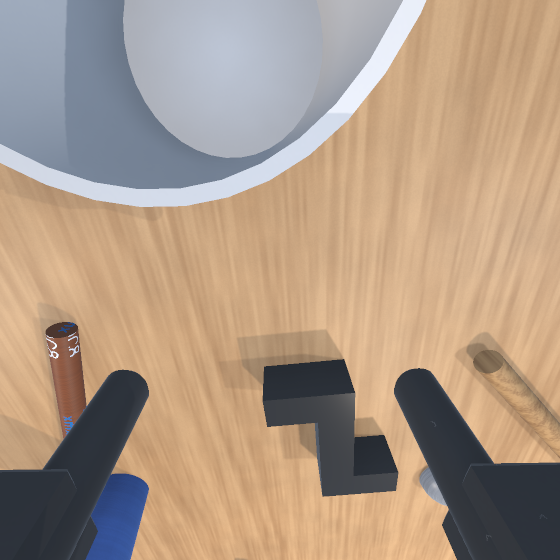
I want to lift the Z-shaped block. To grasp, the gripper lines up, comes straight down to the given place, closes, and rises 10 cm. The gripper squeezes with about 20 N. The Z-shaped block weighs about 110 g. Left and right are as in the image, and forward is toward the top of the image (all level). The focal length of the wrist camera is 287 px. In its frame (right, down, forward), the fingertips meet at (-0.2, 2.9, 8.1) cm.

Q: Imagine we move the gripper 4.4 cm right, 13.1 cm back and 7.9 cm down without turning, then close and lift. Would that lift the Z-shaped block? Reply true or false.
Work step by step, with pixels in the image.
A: Open fingertips: (287, 433) and (380, 432)
Their height above the table: 1.5 cm
Way in: clear.
The fingers overlap it by 1.5 cm from their tips.
Width at the pads: 2.3 cm
Once gripped, the pads press on it about 5° from head-on.
Weight: about 110 g
Center of mass: (332, 431), 0.1 cm horizontally from the middle of where it's gripped
The pads can hold that.
Answer: true

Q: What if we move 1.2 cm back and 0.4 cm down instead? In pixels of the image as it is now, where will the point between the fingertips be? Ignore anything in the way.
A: (273, 403)

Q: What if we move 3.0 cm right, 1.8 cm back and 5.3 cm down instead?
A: (336, 326)

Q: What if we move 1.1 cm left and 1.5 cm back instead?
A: (238, 421)

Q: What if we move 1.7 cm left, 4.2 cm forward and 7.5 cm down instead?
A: (233, 189)

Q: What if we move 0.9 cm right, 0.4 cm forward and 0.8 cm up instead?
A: (306, 393)

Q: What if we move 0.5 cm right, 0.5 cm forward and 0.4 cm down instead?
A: (291, 360)

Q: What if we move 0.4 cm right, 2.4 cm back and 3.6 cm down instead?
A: (283, 360)
